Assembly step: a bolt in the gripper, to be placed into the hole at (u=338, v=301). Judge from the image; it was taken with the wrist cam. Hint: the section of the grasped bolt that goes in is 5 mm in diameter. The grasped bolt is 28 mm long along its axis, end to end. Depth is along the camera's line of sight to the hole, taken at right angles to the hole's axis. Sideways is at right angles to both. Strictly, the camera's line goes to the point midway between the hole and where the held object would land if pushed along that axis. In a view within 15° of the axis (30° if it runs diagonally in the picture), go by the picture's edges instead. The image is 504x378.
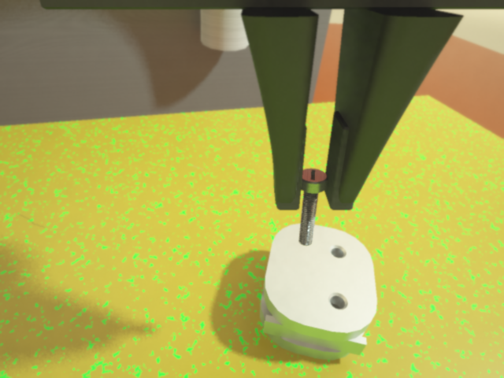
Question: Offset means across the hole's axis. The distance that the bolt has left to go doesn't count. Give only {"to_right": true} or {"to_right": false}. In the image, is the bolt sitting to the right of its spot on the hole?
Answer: {"to_right": false}
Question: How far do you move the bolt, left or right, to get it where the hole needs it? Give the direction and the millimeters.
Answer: 19.2 mm right
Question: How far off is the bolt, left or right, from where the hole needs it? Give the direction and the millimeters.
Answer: 19.2 mm left
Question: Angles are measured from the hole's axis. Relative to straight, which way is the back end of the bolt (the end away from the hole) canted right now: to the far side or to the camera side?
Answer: Far side
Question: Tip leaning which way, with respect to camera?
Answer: Toward the camera.
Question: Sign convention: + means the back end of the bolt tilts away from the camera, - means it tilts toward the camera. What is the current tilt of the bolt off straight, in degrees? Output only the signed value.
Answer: +3.6
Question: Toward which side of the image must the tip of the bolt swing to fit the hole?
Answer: Left
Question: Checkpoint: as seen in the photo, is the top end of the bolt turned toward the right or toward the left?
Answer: left
